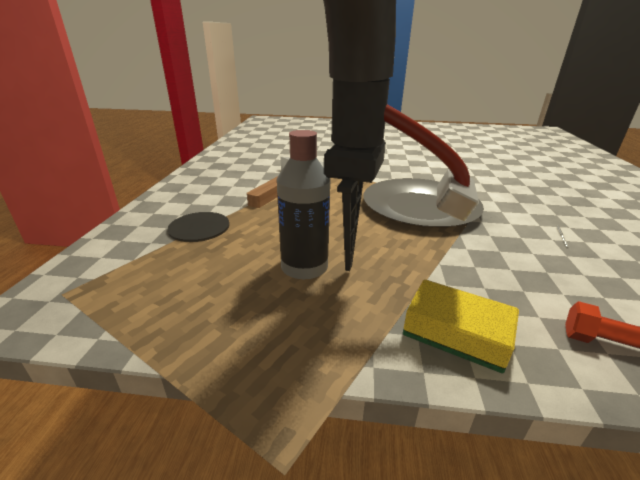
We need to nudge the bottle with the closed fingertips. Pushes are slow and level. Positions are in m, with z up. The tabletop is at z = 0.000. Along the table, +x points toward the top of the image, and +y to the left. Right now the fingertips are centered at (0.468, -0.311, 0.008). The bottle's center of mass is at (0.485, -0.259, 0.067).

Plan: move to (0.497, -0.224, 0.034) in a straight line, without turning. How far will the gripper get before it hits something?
About 0.018 m
